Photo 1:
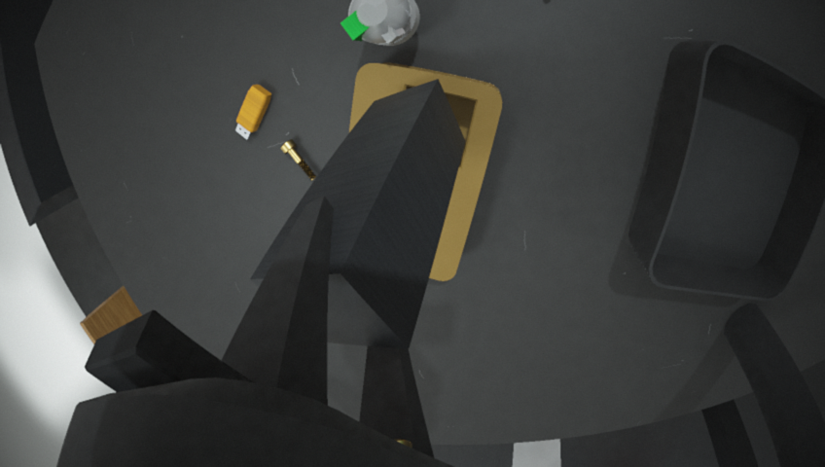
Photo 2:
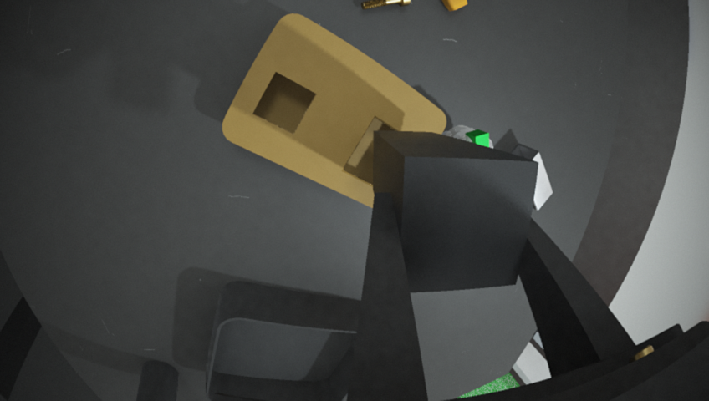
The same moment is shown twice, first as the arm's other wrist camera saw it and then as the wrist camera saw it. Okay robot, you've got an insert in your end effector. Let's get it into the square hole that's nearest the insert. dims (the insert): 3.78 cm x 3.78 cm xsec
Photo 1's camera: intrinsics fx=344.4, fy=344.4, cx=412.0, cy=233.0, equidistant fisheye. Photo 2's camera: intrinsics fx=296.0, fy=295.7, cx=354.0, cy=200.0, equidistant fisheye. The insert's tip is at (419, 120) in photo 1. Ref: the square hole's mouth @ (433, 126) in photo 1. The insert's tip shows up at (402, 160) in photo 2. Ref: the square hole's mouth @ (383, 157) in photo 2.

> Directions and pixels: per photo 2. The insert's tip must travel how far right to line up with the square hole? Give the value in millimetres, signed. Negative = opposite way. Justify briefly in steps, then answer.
Tip at (402, 160), square hole at (383, 157)
Gap along the axis ≈ 14.9 mm
Pushed straight in, it lands at (393, 154)
Its miss has a component of 9.9 px right
Scale that way ≈ 1.35 px/mm
Offset = 9.9 / 1.35 = 7.3 mm
=> -7.3
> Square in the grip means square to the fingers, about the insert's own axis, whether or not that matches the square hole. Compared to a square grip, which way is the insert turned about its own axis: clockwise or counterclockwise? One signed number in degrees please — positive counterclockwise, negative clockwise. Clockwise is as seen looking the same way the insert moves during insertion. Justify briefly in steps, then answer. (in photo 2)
Across its tip, its midline runs from (401, 189) to (403, 131)
Square in the fingers, that would run from (401, 189) to (403, 131)
So it's rolled about 0°
=> 0
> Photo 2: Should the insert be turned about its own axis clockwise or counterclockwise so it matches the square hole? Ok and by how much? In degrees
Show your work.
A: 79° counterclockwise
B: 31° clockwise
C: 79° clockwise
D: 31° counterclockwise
Across its tip, its midline runs from (401, 189) to (403, 131)
Matched to the square hole, that would run from (386, 184) to (418, 135)
So it's rolled about 31° counterclockwise
=> B
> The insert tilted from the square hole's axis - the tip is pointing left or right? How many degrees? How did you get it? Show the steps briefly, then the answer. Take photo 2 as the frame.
Tip at (402, 160)
50 mm back along its center line: (418, 176)
If it were straight, that would be at (444, 190)
The difference has a component of 25.1 px left
At about 1.74 px/mm, that's 25.1 / 1.74 = 14.4 mm
Its tail end leans asin(14.4 / 50) = 17° that way, so its tip points right
=> 17° right
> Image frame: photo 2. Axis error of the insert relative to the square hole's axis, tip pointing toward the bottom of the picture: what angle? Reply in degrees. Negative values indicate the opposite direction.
9
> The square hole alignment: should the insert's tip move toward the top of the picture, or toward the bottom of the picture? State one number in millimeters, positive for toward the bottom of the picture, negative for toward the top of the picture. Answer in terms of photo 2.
2.2
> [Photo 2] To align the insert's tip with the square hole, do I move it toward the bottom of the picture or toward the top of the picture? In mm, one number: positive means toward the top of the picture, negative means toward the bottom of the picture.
-2.2
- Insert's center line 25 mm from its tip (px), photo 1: (407, 145)
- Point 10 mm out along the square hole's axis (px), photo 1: (430, 130)
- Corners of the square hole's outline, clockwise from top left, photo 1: (405, 85), (475, 101), (460, 167), (394, 151)
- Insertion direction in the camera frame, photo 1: [0.23, -0.46, 0.86]
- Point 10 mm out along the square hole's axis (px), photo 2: (388, 162)
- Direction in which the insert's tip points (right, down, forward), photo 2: [0.00, -0.28, 0.96]
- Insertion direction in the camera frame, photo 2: [-0.29, -0.41, 0.86]
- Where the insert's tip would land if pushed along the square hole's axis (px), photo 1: (425, 116)
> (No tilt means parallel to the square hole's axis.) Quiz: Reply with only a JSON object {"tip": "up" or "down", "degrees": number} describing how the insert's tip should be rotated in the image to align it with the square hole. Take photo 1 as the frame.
{"tip": "down", "degrees": 19}
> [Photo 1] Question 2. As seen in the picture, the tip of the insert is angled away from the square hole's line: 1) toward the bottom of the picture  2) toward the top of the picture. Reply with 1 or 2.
2
